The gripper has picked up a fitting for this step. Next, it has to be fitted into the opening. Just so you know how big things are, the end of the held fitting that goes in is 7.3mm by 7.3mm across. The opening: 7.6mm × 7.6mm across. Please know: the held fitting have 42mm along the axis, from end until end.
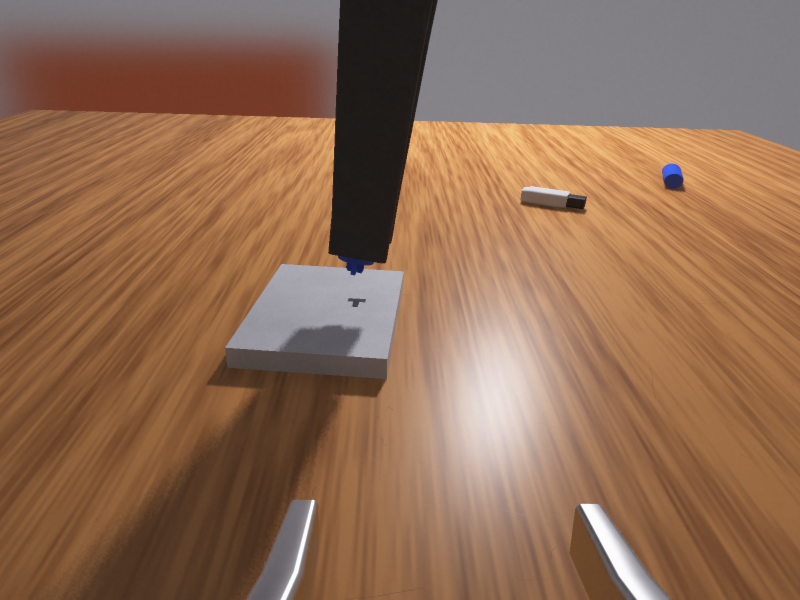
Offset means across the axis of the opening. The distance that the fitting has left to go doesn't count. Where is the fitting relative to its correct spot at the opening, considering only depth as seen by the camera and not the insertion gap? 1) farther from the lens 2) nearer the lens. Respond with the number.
2
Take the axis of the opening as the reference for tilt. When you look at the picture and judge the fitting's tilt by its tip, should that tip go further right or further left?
The tip should go further right.
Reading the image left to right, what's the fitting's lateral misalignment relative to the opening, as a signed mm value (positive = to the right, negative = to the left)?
-1 mm
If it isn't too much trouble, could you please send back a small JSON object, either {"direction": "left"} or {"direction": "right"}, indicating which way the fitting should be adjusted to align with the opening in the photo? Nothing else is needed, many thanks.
{"direction": "right"}
